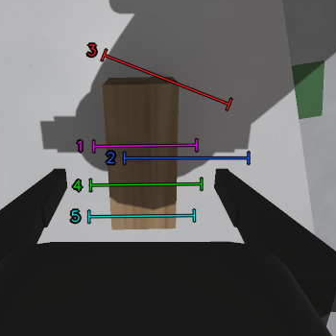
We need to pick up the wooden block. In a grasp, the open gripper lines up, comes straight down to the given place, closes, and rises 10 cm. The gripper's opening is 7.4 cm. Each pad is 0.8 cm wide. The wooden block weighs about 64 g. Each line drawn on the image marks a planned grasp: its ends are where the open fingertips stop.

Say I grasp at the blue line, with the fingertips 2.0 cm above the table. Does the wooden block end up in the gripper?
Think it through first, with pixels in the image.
Open fingertips: (124, 158) and (248, 158)
Way in: a finger hits the wooden block at (122, 174).
Answer: No.
